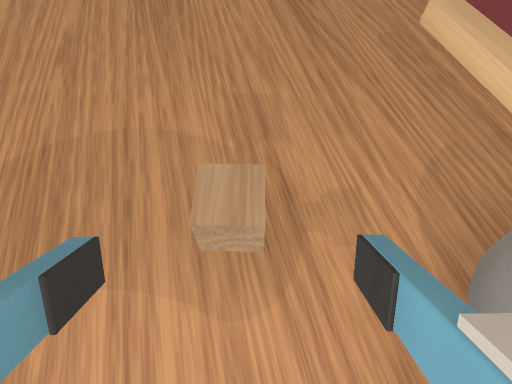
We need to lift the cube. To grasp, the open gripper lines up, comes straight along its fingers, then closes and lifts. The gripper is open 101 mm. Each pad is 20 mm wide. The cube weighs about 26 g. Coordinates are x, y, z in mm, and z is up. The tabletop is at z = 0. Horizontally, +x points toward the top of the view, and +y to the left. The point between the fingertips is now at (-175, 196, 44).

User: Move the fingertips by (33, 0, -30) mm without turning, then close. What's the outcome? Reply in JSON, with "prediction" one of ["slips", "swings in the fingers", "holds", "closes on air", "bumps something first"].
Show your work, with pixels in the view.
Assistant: Open fingertips: (145, 217) and (327, 216)
Their height above the table: 13 mm
Way in: clear.
The fingers overlap it by 26 mm from their tips.
Width at the pads: 35 mm
Once gripped, the pads press on it head-on.
Weight: about 26 g
Center of mass: (232, 209)
The pads can hold that.
Answer: {"prediction": "holds"}
